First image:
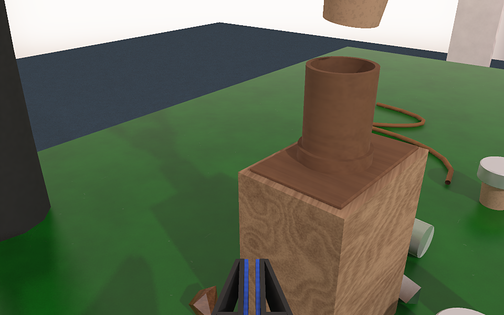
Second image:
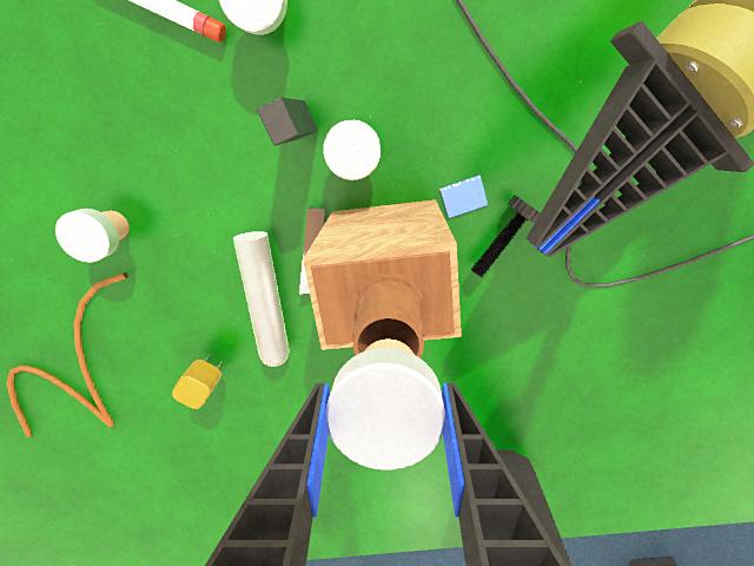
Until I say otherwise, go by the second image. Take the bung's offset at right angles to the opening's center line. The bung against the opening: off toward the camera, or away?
toward the camera

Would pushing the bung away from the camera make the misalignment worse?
No

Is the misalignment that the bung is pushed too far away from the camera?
No

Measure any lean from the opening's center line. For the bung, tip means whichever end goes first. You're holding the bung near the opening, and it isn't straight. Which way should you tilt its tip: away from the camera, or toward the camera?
toward
